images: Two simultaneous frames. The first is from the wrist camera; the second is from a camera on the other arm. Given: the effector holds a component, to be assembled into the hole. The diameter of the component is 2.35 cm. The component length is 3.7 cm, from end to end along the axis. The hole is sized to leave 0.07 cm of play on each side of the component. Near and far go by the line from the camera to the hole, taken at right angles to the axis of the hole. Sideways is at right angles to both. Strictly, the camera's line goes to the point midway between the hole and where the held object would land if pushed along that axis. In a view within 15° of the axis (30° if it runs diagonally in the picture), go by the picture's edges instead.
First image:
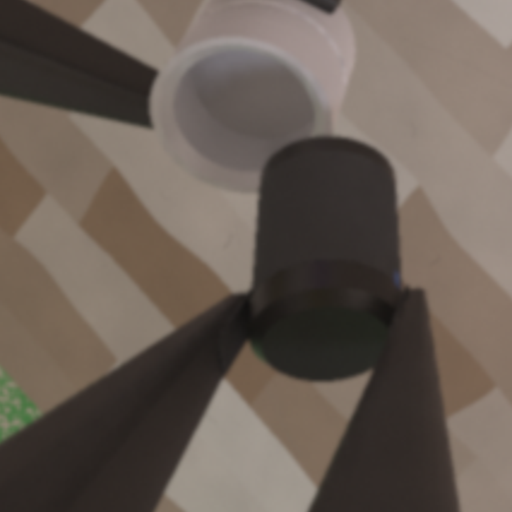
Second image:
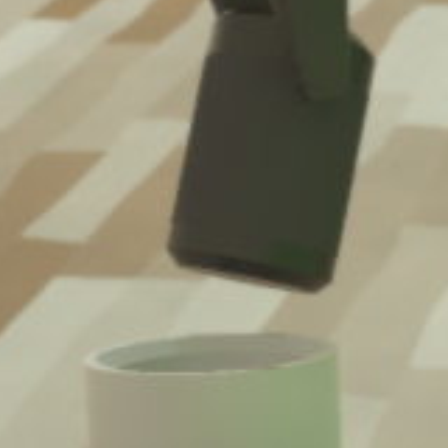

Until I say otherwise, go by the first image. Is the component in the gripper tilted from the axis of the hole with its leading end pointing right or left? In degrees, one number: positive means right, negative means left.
-12

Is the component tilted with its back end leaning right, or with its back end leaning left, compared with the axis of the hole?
right

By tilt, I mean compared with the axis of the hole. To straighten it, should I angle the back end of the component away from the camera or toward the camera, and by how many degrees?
Toward the camera, 12 degrees

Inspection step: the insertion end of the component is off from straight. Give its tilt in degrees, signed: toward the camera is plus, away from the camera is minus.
12°

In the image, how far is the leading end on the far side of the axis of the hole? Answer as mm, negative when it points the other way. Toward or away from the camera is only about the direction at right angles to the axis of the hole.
1.1

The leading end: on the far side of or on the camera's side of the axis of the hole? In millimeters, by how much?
1.1 mm to the far side

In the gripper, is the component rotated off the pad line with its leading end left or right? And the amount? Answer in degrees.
9° left
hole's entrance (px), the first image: [242, 118]
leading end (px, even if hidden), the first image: [329, 175]
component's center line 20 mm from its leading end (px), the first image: [328, 261]
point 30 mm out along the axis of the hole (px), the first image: [200, 207]
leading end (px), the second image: [247, 280]
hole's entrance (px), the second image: [213, 351]
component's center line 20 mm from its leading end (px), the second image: [275, 143]
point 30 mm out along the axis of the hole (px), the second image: [201, 115]
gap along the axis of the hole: 7.3 mm
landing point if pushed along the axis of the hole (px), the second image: [249, 331]
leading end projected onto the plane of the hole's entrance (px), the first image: [334, 155]

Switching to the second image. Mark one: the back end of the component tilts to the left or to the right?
right

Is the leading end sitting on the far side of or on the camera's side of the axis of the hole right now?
far side

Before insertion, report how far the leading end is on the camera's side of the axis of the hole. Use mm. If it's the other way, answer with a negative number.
-16.8
